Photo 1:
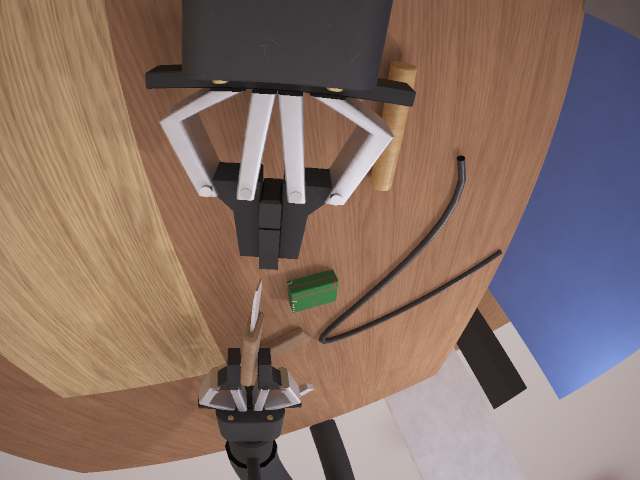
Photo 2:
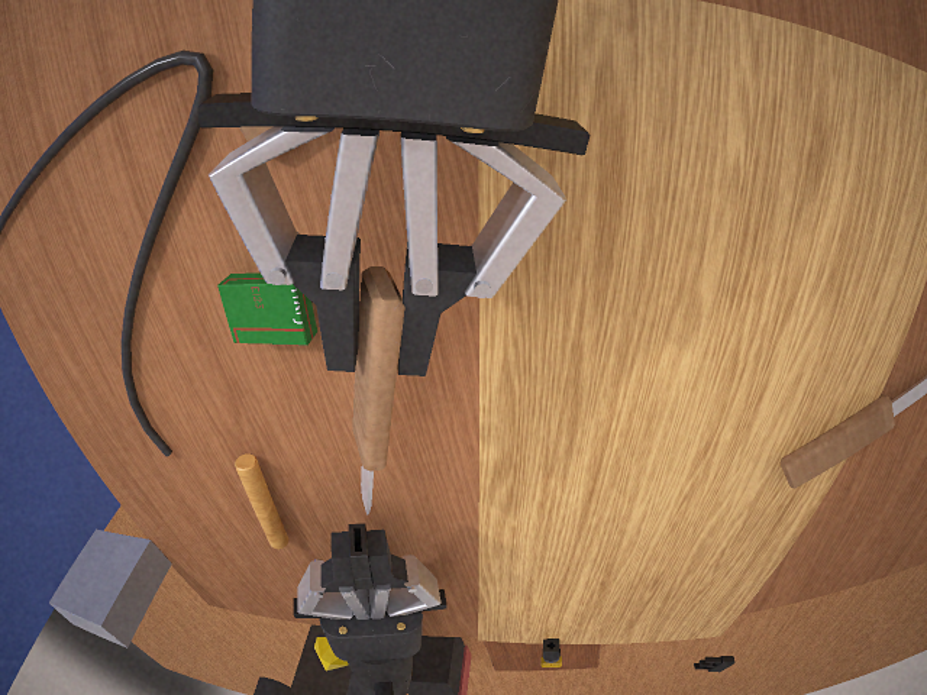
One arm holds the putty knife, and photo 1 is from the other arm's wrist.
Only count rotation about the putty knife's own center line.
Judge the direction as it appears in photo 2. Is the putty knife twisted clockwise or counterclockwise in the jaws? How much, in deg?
counterclockwise, 16°

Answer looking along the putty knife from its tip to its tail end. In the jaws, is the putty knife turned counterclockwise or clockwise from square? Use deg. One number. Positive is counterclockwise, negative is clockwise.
-16
